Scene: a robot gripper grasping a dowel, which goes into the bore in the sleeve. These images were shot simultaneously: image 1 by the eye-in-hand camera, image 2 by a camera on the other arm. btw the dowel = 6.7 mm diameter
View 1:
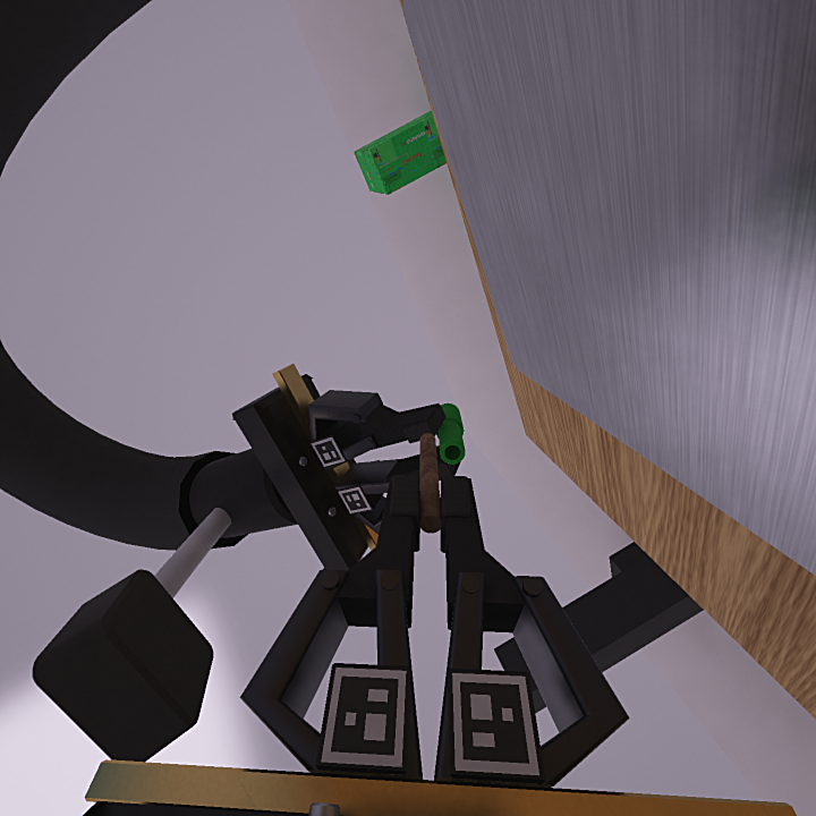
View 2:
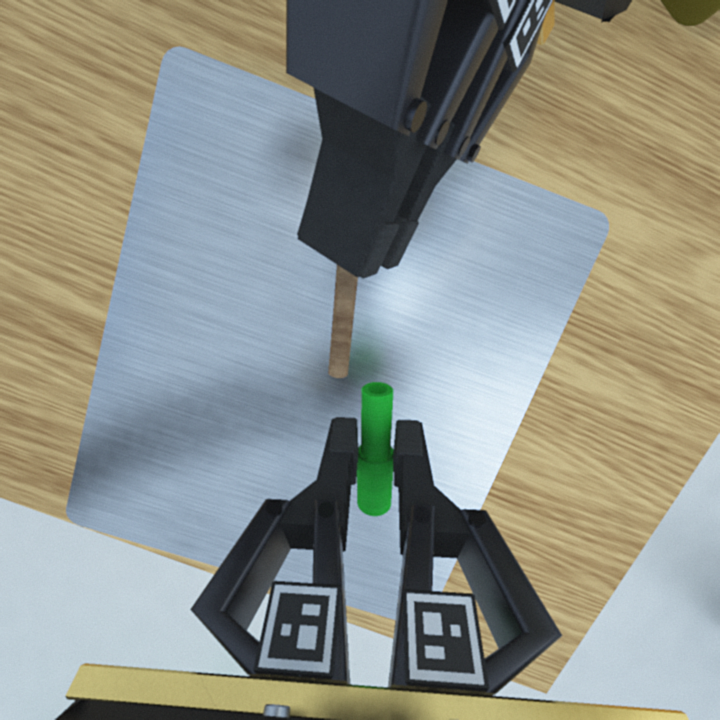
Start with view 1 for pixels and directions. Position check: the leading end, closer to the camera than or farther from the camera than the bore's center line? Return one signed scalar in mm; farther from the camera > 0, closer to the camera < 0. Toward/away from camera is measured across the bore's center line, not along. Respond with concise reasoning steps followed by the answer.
View 1: leading end at x=427, y=440, bore at x=452, y=452
View 2: leading end at x=338, y=373, bore at x=377, y=388
Let g be the gap along the axis, d the offset away from view 1's camera, and s the offset to the right in view 1
s ≈ -10.6 mm
In view 1 it looks -6.6 mm out along the axis: 0.4 g + 0.91 d + 0.07 s = -6.6
In view 2 it looks 4.9 mm out along the axis: 0.87 g - 0.17 d + 0.46 s = 4.9
Solving: g = 9.2 mm, d = -10.5 mm
=> -10.5

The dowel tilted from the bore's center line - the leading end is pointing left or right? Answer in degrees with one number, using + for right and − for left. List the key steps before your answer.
Leading end at x=427, y=440
50 mm back along its center line: x=430, y=514
If it were straight, that would be at x=426, y=500
The difference has a component of 3.2 px right
At about 3.23 px/mm, that's 3.2 / 3.23 = 1.0 mm
Its rear end leans asin(1.0 / 50) = 1° that way, so its leading end points left
=> -1

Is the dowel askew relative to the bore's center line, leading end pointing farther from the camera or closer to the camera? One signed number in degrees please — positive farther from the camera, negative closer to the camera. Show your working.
If it were straight, the dowel would be seen about 22° from end-on
It's seen about 28° from end-on
Its rear end leans 28 - 22 = 6° farther from the camera, so its leading end points closer to the camera
=> -6
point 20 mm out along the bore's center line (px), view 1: x=455, y=472
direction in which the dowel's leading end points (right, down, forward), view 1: [0.03, -0.39, 0.92]
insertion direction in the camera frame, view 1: [0.06, -0.29, 0.95]
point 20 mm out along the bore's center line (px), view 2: x=379, y=337
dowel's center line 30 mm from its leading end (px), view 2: x=346, y=285
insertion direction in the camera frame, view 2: [0.00, 0.91, 0.41]
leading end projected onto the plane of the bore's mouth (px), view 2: x=338, y=396
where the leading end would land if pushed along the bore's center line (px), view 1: x=428, y=432

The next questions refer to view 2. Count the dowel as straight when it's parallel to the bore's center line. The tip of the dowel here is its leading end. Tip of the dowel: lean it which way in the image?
Right
